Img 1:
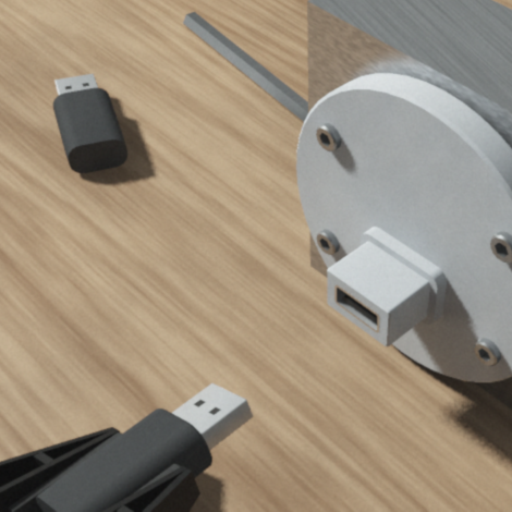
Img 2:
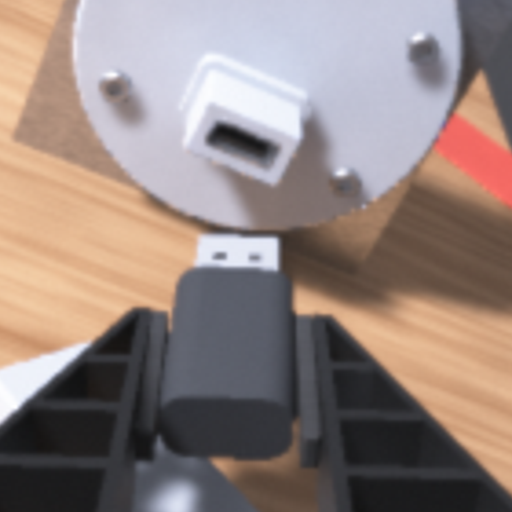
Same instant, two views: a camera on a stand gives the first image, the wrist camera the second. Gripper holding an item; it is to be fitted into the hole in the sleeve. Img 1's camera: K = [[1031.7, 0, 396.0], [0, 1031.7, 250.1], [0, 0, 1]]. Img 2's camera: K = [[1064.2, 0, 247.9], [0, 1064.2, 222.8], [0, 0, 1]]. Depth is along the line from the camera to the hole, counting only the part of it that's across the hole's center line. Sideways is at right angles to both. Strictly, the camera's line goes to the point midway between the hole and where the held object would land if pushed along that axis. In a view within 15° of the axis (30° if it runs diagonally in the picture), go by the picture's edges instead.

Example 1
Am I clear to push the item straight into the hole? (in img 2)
Not yet. Turn the item 22° clockwise, as seen from its tail end. Then slide it straight in.
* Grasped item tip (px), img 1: [233, 399]
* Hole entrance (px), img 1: [356, 308]
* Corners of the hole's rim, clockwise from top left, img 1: [336, 286], [377, 315], [377, 331], [336, 301]
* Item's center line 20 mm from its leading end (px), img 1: [152, 460]
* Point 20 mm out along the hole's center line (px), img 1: [289, 357]
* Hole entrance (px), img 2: [242, 144]
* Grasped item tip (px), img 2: [238, 248]
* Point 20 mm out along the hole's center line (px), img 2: [240, 198]
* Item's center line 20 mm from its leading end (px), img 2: [232, 328]
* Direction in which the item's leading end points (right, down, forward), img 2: [0.03, -0.53, 0.84]
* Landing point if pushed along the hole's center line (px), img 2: [243, 143]
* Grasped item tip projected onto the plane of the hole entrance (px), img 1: [357, 308]
